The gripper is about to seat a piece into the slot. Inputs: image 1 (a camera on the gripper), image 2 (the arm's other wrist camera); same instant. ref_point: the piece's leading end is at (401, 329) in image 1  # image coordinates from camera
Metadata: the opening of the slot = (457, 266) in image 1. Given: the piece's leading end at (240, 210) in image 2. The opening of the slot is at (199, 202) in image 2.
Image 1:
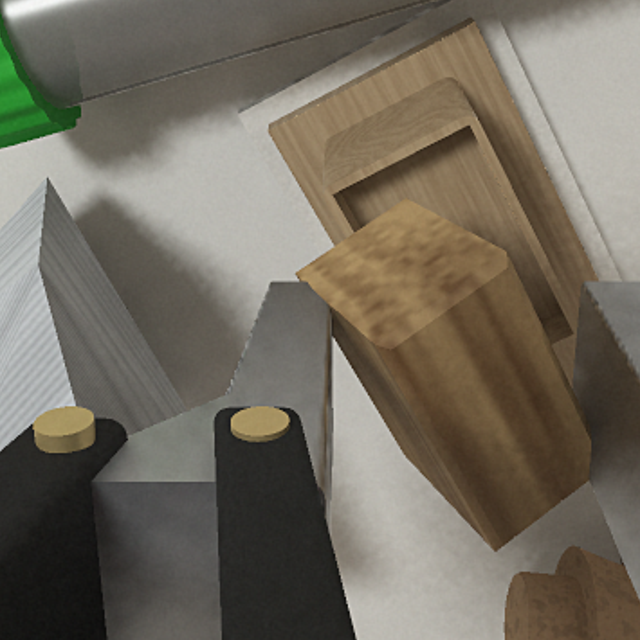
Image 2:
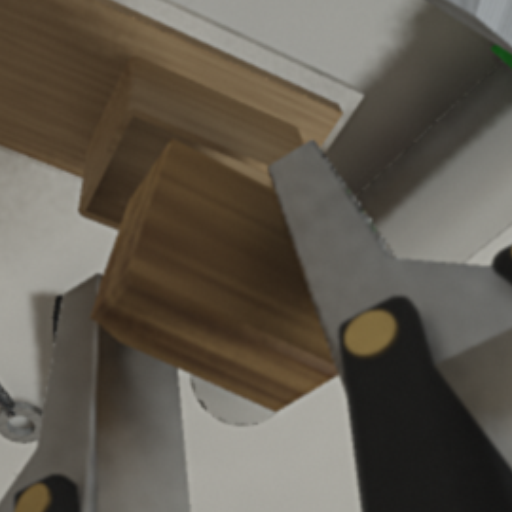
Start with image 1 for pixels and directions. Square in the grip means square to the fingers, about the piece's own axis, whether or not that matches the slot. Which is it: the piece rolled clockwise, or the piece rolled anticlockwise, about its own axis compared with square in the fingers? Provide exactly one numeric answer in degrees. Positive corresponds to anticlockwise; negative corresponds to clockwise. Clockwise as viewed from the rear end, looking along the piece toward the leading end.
+28.6
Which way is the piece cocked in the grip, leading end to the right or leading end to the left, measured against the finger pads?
Left
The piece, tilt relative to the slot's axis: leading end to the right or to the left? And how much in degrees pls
Left, 21.5°
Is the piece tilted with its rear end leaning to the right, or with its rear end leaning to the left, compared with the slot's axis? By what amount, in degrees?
Right, 21.5°
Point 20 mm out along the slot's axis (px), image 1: (477, 332)
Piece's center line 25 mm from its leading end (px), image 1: (505, 413)
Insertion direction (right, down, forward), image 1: [-0.02, -0.38, 0.93]
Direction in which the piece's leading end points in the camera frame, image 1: [-0.38, -0.28, 0.88]
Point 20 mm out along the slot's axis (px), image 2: (207, 273)
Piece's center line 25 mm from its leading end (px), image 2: (209, 352)
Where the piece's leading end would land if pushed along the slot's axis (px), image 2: (231, 166)
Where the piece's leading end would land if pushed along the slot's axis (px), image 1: (395, 285)
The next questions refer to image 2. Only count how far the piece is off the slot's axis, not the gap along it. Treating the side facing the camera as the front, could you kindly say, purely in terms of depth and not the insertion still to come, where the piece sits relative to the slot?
In front of it
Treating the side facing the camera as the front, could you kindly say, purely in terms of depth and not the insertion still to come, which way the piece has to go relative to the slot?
Toward the back
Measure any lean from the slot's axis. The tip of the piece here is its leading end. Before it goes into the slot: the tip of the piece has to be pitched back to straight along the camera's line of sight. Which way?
Away from the lens
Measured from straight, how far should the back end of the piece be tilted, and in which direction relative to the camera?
13.9°, toward the camera
